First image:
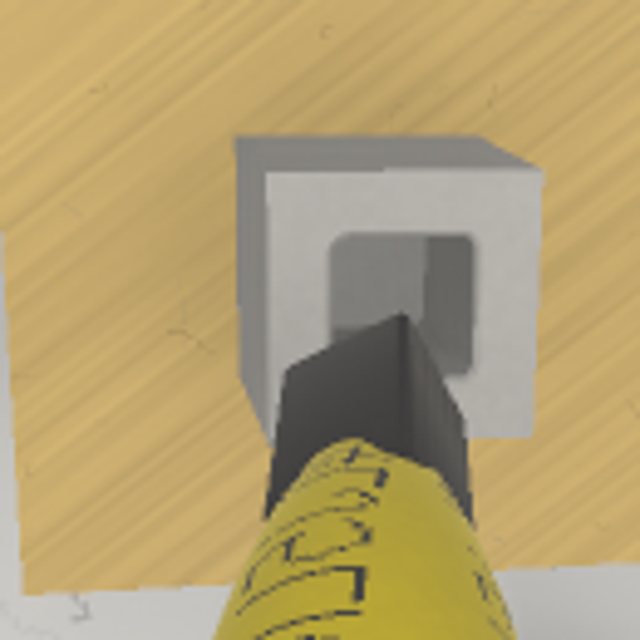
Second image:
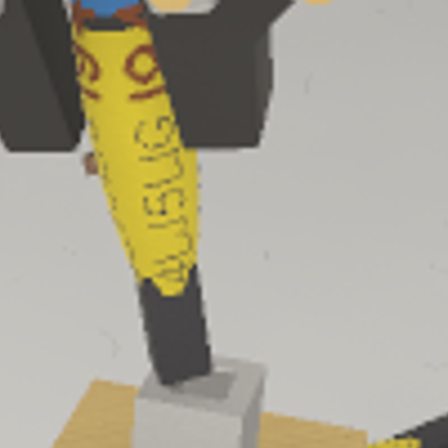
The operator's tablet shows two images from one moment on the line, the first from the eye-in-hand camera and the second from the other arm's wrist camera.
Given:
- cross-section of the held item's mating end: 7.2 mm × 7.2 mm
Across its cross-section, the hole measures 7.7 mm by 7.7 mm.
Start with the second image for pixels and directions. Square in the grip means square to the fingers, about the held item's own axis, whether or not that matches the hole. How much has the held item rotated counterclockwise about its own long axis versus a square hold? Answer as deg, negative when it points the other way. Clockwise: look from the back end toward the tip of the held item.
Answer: 29
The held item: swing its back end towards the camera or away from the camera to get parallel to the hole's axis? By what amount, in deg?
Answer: away, 6 deg
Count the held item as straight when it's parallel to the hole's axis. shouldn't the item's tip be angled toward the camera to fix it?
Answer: yes
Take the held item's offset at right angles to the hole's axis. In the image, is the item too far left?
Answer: Yes
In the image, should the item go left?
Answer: No
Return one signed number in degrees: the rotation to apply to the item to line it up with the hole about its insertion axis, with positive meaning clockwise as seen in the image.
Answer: 29
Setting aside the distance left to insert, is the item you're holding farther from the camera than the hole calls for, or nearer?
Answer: Nearer
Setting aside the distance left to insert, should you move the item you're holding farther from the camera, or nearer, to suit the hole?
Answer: Farther
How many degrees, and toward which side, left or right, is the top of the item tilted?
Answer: 12 degrees, left
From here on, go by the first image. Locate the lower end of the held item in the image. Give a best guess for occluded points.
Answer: (375, 396)
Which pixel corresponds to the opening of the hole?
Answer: (405, 309)
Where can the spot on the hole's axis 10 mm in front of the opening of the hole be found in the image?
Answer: (444, 353)
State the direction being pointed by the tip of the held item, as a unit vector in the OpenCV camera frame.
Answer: [-0.01, -0.46, 0.89]
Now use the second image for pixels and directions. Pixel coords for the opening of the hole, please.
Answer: (202, 380)
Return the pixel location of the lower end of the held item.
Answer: (181, 366)
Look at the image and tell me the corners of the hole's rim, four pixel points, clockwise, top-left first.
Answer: (182, 361), (236, 372), (223, 400), (167, 389)
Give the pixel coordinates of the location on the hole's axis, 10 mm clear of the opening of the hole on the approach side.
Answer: (208, 314)
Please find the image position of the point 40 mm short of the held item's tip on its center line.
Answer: (135, 88)
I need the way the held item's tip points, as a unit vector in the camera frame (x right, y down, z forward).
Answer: [0.20, 0.73, 0.65]
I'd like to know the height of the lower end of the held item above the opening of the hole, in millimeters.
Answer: 3.8 mm
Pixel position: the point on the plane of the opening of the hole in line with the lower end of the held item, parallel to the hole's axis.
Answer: (179, 391)
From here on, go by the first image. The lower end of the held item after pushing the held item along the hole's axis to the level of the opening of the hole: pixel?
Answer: (362, 378)
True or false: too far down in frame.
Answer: True
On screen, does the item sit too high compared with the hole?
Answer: No
